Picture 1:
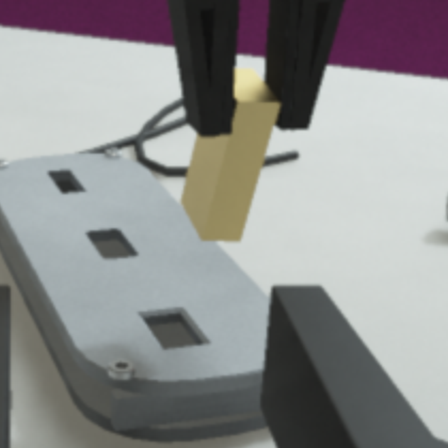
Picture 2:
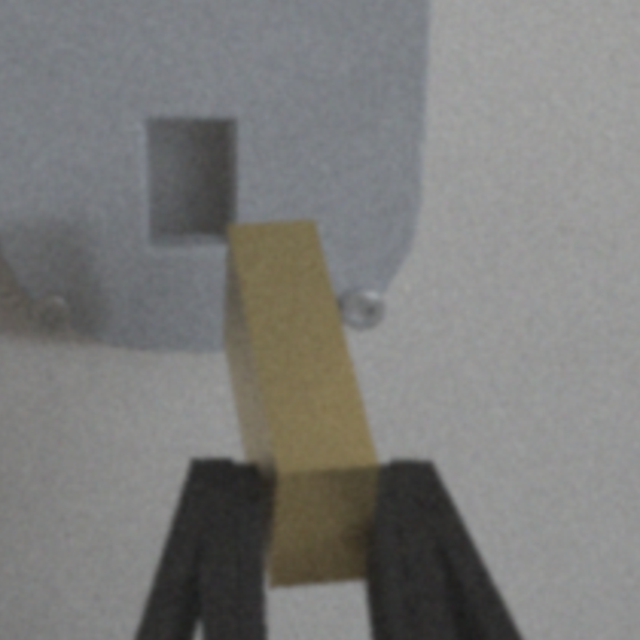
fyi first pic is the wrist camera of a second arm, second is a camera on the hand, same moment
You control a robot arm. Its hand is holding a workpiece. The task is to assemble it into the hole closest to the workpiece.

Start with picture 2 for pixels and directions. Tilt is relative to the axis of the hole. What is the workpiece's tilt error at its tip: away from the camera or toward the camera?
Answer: The tip is off by 11.0° toward the camera.
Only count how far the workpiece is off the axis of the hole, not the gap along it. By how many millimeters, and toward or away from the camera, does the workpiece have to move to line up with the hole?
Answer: 1.7 mm away from the camera.
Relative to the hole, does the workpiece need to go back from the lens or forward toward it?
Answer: Back from the lens, 1.7 mm.
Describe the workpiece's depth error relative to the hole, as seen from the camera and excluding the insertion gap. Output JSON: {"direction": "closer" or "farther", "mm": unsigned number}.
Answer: {"direction": "closer", "mm": 1.7}
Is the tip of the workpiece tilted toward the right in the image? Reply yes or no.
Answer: no
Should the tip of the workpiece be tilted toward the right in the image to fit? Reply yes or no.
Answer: yes
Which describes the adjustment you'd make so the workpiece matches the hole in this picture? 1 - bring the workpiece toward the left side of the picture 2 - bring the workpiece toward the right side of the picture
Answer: 1
